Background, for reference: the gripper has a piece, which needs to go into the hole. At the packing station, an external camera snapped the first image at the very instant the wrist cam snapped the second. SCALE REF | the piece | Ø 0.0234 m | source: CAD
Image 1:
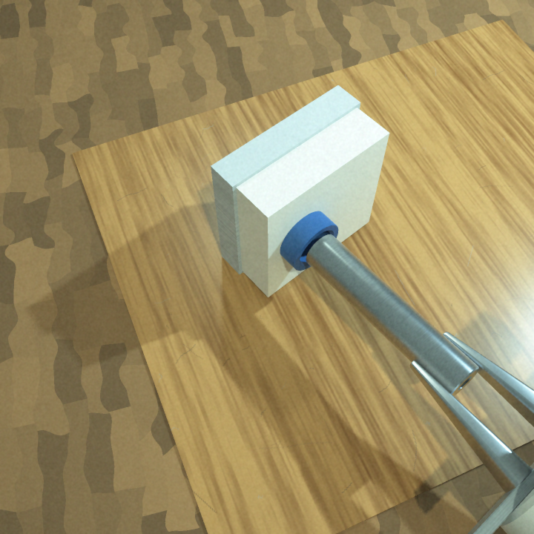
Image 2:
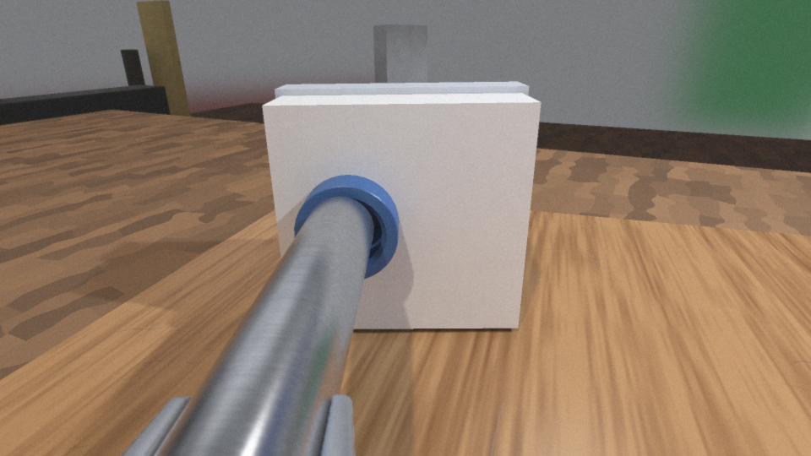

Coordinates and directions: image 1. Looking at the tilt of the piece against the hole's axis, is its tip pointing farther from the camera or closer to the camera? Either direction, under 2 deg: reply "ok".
farther
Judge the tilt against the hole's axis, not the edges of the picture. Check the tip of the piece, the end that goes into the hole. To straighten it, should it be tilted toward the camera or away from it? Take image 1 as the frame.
Toward the camera
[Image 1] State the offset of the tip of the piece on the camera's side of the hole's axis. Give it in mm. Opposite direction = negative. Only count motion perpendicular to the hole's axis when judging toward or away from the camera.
4.6
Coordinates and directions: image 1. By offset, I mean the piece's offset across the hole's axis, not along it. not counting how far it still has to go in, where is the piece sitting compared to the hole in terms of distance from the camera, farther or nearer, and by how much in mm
nearer, 4.6 mm
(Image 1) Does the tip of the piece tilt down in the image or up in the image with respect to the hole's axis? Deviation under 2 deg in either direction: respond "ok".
ok
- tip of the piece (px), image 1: (320, 249)
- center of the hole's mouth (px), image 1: (316, 248)
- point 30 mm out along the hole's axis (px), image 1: (350, 279)
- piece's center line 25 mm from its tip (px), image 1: (347, 274)
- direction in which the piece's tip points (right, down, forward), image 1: [-0.64, -0.64, 0.44]
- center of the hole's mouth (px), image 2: (346, 236)
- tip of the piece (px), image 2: (340, 228)
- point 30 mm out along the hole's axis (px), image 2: (334, 275)
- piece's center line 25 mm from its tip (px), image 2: (329, 257)
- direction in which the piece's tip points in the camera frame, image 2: [0.02, -0.34, 0.94]
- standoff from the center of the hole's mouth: 3.7 mm
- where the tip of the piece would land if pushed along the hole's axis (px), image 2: (342, 224)
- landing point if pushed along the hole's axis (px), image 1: (316, 245)
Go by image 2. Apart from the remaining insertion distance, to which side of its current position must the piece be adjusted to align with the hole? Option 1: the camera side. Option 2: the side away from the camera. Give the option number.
2
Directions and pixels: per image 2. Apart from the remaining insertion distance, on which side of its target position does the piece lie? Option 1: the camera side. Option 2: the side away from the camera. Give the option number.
1
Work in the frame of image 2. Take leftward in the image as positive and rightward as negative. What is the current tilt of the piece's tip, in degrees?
-2°
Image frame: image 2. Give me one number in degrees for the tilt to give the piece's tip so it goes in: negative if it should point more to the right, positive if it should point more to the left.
+2°
